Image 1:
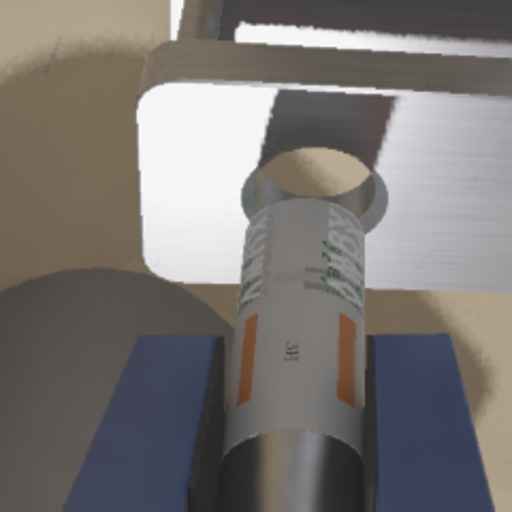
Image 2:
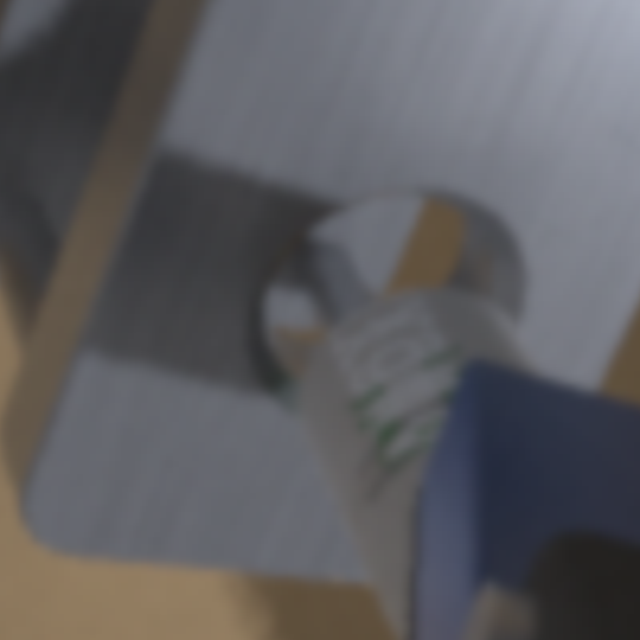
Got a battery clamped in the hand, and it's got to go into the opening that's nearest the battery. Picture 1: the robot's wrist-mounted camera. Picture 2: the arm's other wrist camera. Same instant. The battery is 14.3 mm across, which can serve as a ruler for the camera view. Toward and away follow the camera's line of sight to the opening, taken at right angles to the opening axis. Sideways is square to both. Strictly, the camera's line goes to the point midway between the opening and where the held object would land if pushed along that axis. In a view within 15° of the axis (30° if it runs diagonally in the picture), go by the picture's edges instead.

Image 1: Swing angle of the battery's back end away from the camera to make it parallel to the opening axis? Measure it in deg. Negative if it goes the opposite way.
0

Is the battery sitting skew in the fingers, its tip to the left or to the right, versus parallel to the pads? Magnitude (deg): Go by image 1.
0°
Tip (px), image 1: (305,236)
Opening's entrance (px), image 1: (314,200)
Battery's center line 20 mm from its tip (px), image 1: (297,381)
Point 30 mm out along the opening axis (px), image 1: (304,415)
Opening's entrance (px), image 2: (389,312)
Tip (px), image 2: (409,382)
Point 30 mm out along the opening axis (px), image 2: (561,630)
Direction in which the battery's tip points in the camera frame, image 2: [-0.35, -0.52, 0.78]
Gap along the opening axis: 6.2 mm
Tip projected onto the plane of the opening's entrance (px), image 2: (378,323)
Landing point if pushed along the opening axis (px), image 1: (307,197)

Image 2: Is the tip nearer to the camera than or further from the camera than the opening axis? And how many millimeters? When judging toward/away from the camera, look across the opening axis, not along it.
0.4 mm further
